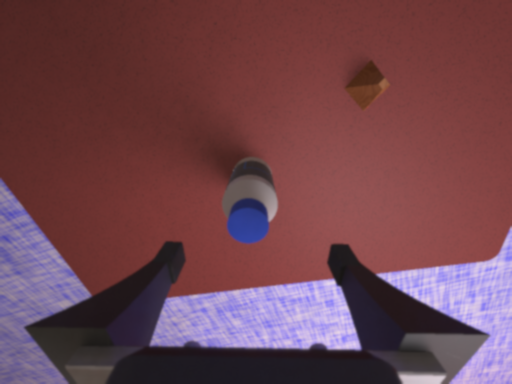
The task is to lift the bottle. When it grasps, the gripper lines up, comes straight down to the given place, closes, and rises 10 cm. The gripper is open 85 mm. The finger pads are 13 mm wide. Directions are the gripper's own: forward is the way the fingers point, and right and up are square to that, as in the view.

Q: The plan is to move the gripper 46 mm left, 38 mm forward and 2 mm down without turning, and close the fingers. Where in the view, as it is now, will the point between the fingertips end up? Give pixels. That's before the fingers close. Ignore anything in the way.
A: [197, 219]

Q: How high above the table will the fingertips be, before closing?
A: 78 mm

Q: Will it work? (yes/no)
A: no

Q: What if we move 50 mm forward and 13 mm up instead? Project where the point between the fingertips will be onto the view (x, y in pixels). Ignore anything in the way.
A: [257, 196]

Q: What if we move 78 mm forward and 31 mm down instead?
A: [256, 223]

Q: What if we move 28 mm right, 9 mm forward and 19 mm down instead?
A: [297, 265]

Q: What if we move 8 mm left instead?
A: [243, 252]

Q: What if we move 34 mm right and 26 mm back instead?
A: [328, 293]

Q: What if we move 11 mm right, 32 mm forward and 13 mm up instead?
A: [273, 207]

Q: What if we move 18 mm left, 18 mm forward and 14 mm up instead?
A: [229, 215]

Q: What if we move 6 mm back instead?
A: [256, 260]
